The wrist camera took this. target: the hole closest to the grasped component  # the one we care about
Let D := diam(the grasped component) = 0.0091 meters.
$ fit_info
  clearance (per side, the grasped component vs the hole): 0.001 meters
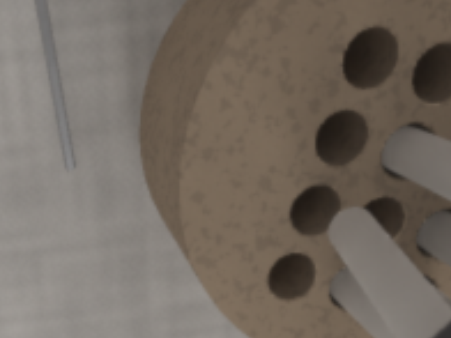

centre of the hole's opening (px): (316, 211)
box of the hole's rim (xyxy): [290, 185, 341, 236]
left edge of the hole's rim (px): (291, 211)
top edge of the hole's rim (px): (320, 185)
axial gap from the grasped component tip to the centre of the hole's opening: 10.5 mm
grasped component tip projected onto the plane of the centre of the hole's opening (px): (331, 213)

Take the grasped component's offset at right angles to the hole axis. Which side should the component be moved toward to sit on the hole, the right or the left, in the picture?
left

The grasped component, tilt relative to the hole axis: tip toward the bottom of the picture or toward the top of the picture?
up

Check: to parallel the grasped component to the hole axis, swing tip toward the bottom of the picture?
yes

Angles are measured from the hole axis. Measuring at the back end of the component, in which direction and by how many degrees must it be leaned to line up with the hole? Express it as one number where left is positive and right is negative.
-4°
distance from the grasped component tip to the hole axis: 3.6 mm
